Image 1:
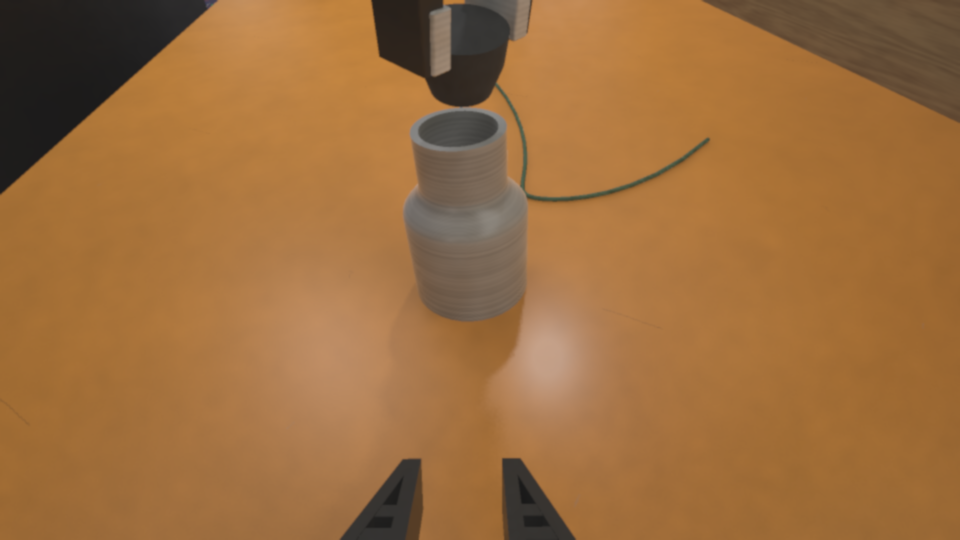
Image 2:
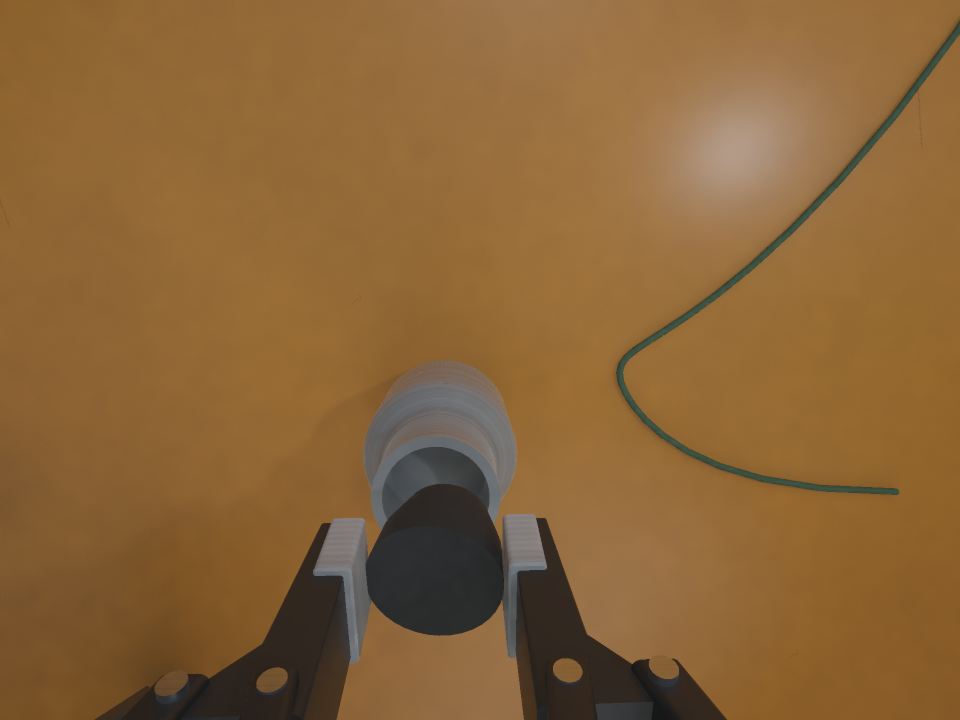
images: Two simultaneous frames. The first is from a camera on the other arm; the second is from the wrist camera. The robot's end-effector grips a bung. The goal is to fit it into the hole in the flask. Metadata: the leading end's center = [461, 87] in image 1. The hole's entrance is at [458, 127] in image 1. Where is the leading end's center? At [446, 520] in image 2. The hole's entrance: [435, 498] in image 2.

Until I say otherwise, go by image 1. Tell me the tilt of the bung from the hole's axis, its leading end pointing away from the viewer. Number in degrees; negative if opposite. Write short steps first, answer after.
If it were straight, the bung would be seen about 69° from end-on
It's seen about 56° from end-on
Its rear end leans 69 - 56 = 13° toward the viewer, so its leading end points away from the viewer
=> 13
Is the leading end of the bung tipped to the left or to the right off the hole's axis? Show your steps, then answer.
Leading end at [461, 87]
20 mm back along its center line: [461, 35]
If it were straight, that would be at [456, 29]
The difference has a component of 4.5 px to the right
At about 2.94 px/mm, that's 4.5 / 2.94 = 1.5 mm
Its rear end leans asin(1.5 / 20) = 4° that way, so its leading end points to the left
=> left
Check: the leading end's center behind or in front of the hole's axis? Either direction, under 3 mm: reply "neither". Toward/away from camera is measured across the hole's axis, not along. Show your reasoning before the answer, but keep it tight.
Image 1: leading end at [461, 87], hole at [458, 127]
Image 2: leading end at [446, 520], hole at [435, 498]
Let g be the gap along the axis, d the offset away from image 1's camera, and s the offset to the right in image 1
s ≈ 2.4 mm
In image 1 it looks 14.1 mm out along the axis: 0.91 g + 0.42 d = 14.1
In image 2 it looks 5.4 mm out along the axis: 0.4 g - 0.72 d + 0.57 s = 5.4
Solving: g = 14.4 mm, d = 2.4 mm
=> neither
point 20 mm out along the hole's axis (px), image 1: [453, 75]
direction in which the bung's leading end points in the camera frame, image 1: [-0.03, 0.58, 0.82]
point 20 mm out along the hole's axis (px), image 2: [432, 530]
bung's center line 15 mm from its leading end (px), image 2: [438, 560]
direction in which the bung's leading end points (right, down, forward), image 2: [0.08, -0.38, 0.92]
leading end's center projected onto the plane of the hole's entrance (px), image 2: [447, 498]
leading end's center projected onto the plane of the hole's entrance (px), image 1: [464, 124]
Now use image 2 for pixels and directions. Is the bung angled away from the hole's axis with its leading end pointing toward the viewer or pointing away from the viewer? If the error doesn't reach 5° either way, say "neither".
toward
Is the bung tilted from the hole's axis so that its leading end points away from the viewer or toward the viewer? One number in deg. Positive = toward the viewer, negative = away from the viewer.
13
